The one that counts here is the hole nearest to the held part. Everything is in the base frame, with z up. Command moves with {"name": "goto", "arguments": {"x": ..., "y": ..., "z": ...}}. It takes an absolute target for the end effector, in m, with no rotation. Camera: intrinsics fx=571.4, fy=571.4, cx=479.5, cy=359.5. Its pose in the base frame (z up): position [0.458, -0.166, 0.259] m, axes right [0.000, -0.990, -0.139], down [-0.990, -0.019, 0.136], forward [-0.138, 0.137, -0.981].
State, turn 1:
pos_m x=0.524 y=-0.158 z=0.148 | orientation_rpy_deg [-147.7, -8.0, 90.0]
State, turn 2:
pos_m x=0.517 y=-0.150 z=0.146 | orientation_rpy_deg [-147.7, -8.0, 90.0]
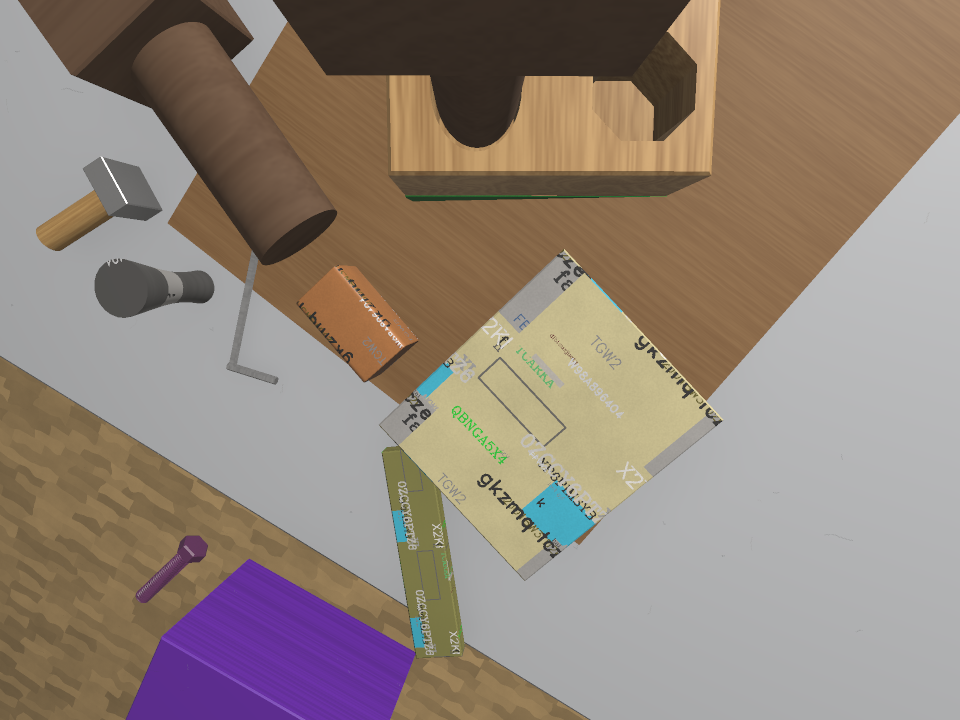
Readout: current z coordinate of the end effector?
0.146

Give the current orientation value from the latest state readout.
[-147.7, -8.0, 90.0]

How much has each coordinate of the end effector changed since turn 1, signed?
x=-0.007 y=0.008 z=-0.002
